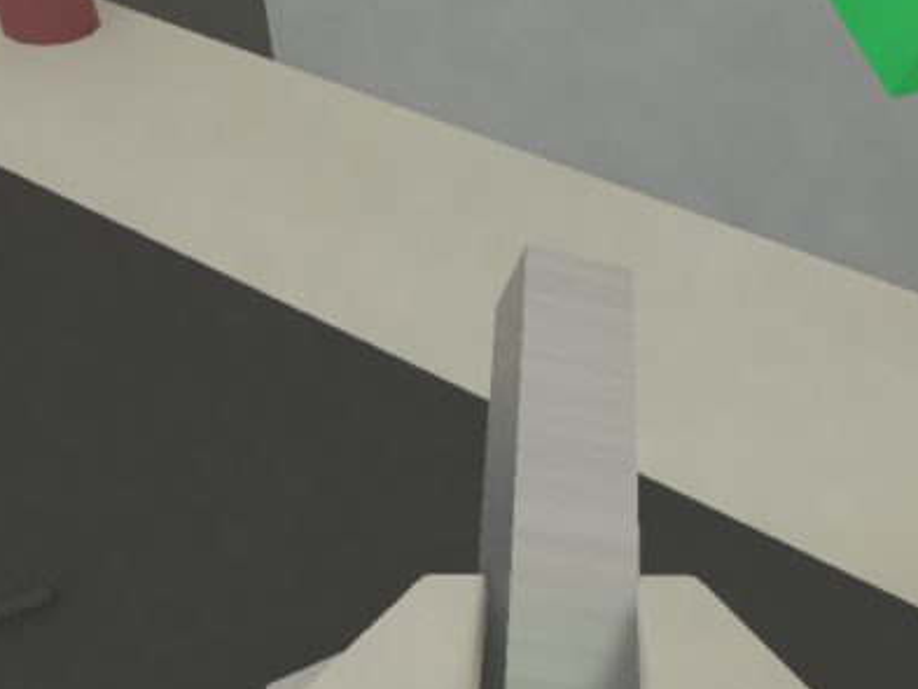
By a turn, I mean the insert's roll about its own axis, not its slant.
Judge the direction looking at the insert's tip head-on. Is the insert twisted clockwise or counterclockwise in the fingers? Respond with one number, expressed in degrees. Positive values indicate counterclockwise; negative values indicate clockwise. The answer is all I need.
19.6

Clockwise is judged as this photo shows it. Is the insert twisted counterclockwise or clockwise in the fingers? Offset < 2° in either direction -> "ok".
Clockwise

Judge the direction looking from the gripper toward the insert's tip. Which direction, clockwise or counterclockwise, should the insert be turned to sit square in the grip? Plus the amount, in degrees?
19.6° counterclockwise

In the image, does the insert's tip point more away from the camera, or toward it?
Away

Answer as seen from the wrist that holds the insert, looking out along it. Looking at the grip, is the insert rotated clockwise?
Yes
